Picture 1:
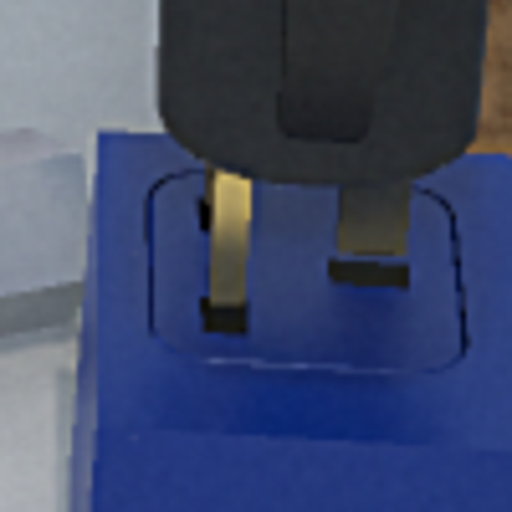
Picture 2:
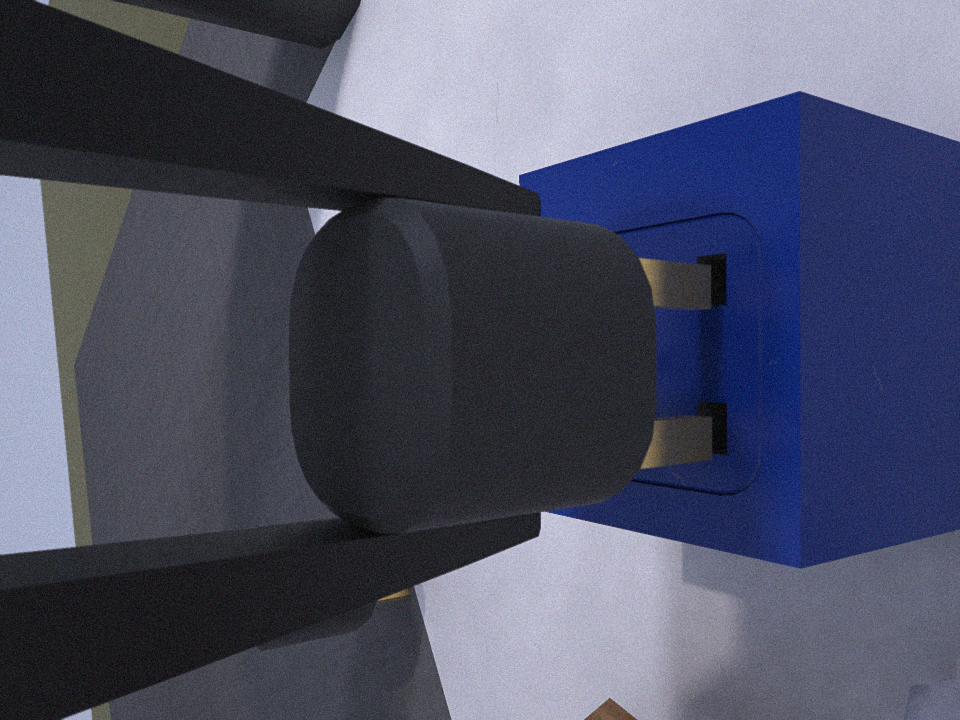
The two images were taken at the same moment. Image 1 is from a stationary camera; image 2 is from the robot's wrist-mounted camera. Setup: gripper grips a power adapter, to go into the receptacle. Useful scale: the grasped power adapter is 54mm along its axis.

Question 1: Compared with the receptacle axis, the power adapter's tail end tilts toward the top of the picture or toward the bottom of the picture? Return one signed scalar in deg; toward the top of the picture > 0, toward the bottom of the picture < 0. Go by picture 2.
0
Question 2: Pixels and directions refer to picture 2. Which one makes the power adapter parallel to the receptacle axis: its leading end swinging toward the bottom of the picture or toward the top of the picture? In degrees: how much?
0 deg
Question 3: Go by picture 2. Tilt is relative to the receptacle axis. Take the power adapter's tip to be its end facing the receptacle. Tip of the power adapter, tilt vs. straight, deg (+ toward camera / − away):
-2°
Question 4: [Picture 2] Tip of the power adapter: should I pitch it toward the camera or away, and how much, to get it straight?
Toward, 2°
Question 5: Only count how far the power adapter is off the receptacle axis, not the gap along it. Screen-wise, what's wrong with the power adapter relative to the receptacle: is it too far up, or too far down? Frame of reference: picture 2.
It's too far down on the screen.
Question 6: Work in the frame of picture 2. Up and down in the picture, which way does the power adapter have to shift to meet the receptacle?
Up
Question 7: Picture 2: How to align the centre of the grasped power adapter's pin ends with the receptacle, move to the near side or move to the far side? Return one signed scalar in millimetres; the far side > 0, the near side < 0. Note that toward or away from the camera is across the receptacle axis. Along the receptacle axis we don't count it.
0
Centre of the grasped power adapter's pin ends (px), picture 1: (305, 246)
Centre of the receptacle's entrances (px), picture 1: (304, 270)
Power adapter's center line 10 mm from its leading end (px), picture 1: (311, 172)
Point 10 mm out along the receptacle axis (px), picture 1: (312, 196)
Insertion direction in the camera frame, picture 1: [-0.06, 0.85, 0.53]
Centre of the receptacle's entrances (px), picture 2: (662, 354)
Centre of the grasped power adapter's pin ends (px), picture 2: (652, 362)
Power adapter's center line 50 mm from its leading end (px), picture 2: (375, 365)
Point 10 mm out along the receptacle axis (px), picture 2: (617, 354)
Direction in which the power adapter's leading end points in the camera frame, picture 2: [0.80, -0.01, 0.60]
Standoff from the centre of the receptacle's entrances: 2 mm
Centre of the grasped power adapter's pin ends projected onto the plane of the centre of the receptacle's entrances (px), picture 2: (663, 362)
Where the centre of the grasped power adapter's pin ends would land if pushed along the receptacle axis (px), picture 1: (304, 264)
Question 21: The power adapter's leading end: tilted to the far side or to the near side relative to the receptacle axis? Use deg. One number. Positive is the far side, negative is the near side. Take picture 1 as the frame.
0
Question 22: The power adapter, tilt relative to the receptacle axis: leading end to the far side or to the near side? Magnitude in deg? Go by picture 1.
0 deg
